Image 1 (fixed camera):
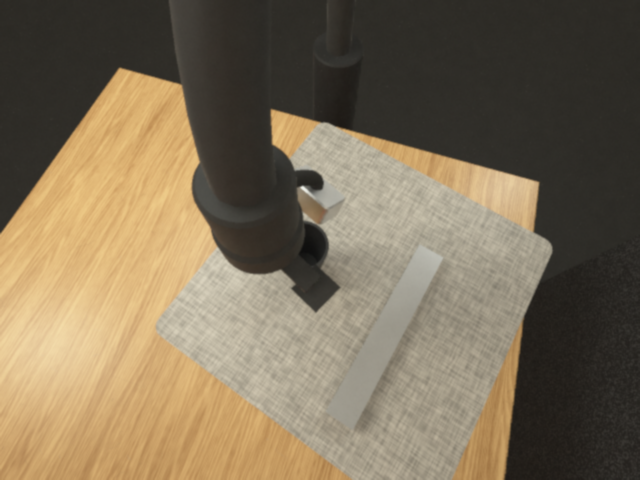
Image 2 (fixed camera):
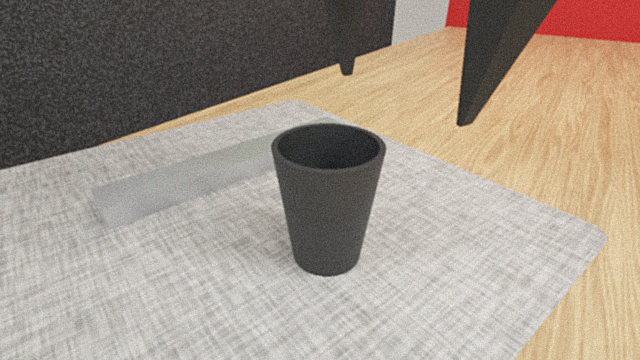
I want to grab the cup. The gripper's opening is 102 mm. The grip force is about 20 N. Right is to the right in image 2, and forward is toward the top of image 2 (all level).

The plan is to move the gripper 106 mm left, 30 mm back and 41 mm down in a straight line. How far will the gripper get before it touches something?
All the way
